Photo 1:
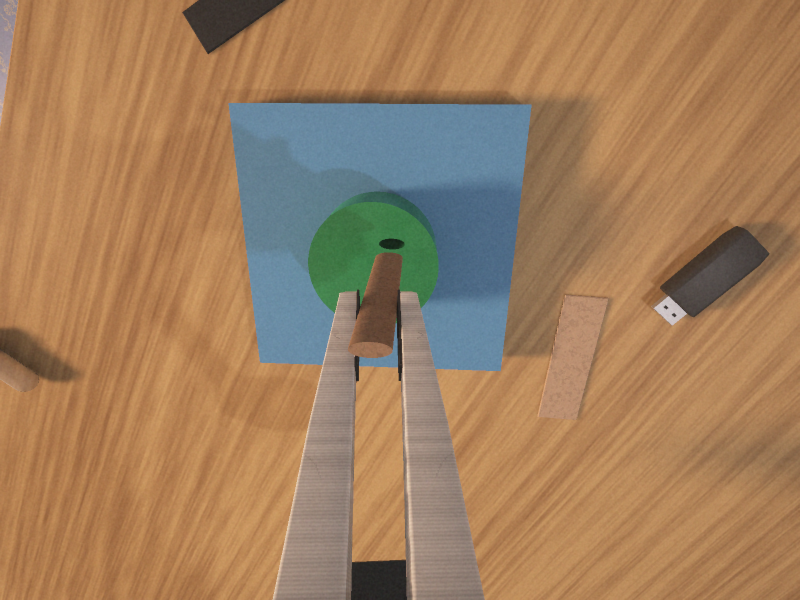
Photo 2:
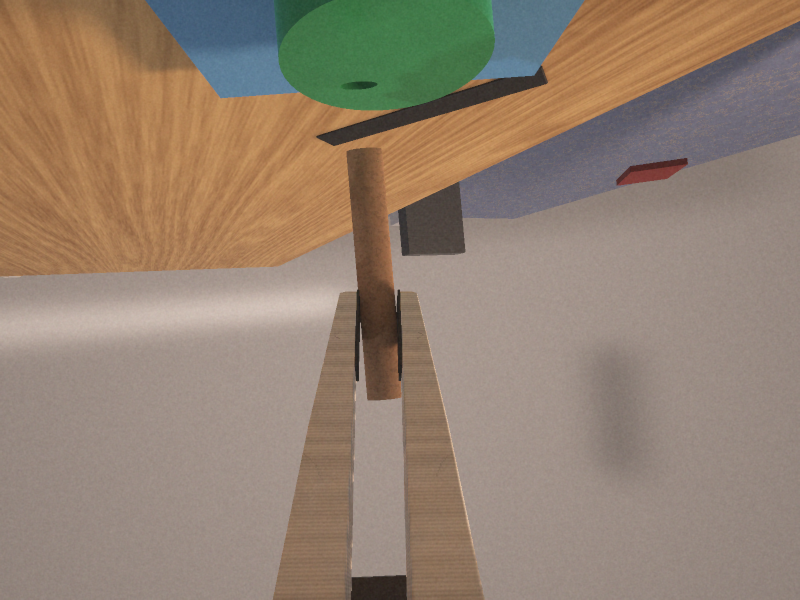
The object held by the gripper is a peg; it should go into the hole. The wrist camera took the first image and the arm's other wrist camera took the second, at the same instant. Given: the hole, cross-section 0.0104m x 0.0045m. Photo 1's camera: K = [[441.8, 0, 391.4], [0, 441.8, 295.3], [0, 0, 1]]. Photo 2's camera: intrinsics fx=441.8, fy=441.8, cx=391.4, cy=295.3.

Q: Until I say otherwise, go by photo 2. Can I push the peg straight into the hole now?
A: Yes. It's lined up and straight, so push it straight in.
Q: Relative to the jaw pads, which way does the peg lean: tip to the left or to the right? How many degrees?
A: Left, 5°
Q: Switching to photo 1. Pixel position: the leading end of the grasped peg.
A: [389, 257]
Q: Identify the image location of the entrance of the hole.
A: [391, 244]
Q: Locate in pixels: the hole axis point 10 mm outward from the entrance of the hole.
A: [390, 251]
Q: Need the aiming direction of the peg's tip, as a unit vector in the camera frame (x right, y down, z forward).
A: [0.06, -0.38, 0.92]
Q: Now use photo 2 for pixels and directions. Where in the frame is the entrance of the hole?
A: [358, 85]
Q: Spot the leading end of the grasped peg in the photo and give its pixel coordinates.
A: [364, 150]
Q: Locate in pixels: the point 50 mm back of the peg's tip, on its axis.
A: [379, 332]
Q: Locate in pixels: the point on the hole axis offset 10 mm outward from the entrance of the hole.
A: [361, 121]
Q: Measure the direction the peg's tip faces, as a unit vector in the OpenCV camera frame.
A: [-0.09, -1.00, 0.02]
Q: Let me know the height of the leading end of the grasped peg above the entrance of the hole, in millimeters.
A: 18 mm
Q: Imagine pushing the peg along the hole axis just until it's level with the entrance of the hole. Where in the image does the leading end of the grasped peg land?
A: [358, 85]
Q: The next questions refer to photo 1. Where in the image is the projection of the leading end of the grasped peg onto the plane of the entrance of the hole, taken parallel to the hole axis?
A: [391, 244]
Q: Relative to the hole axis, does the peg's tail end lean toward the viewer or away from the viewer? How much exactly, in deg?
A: 0°
